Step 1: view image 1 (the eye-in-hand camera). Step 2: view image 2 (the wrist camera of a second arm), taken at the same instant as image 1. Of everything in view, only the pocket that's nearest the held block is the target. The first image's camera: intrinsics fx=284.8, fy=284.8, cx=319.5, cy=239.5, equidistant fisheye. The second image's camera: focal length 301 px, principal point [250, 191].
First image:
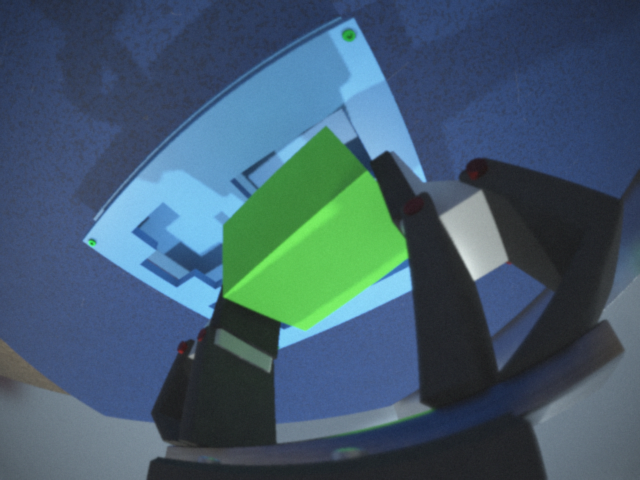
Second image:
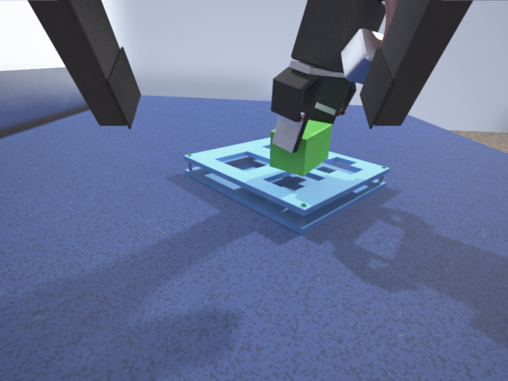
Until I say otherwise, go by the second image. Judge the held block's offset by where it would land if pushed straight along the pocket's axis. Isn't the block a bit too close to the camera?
No
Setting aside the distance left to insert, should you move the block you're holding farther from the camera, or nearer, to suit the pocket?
Nearer
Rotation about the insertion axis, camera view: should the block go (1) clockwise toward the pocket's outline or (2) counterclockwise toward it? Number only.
1
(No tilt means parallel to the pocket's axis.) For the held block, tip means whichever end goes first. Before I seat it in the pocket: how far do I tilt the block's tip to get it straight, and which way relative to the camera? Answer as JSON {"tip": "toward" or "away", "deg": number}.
{"tip": "toward", "deg": 6}
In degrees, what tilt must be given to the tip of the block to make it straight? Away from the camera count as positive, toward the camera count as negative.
-6°
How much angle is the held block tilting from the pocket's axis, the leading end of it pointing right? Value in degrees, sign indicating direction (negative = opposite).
2
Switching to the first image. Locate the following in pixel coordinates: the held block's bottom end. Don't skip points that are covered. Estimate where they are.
[304, 205]
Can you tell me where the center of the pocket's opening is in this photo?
[308, 176]
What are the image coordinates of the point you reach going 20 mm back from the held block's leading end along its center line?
[315, 234]
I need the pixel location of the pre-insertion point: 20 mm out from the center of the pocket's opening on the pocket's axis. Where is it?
[315, 202]
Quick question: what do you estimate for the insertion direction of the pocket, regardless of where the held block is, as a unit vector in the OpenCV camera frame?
[-0.19, -0.70, 0.69]
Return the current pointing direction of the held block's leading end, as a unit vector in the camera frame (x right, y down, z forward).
[-0.25, -0.63, 0.73]
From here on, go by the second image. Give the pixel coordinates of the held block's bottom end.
[299, 162]
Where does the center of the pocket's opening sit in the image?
[294, 178]
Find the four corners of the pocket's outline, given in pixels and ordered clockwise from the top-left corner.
[262, 179], [296, 167], [325, 178], [292, 191]
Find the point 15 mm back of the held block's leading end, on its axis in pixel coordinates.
[300, 149]
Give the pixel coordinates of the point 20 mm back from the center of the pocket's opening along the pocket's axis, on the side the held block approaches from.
[296, 161]
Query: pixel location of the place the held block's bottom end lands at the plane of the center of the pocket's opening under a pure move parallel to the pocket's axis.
[297, 177]
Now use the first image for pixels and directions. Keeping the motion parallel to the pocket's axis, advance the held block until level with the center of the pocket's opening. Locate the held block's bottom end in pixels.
[298, 181]
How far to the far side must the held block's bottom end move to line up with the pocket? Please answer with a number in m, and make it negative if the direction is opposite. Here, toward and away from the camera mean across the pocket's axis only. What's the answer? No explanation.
-0.0012
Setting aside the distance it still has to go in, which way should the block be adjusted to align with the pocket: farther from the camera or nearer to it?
Nearer
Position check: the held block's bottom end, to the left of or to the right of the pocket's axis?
Left
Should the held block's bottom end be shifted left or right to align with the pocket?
Right
